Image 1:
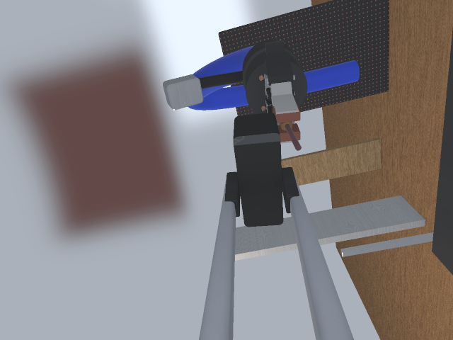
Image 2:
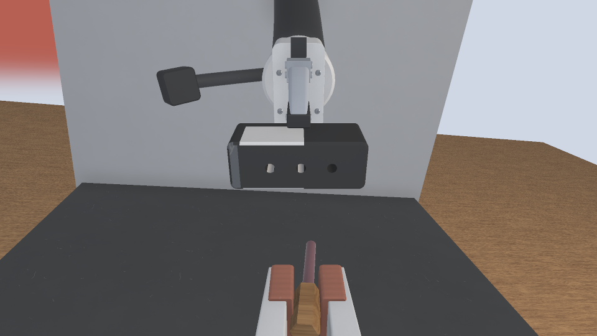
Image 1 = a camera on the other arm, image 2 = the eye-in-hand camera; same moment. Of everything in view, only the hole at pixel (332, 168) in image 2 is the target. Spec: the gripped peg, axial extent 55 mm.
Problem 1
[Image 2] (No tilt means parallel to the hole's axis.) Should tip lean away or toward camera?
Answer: toward

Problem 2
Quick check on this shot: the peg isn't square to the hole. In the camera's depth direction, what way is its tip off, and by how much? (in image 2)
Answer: Away from the camera, 7°

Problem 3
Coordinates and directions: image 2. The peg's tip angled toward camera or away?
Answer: away

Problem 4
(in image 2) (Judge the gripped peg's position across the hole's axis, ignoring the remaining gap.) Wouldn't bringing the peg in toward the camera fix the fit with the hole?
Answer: Yes

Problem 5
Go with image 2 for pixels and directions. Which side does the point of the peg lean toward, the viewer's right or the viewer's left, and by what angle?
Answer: The viewer's right, 3°

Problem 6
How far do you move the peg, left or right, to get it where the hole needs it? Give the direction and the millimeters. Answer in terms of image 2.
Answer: 14.2 mm right

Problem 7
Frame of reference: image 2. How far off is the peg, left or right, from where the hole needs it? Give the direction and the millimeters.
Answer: 14.2 mm left
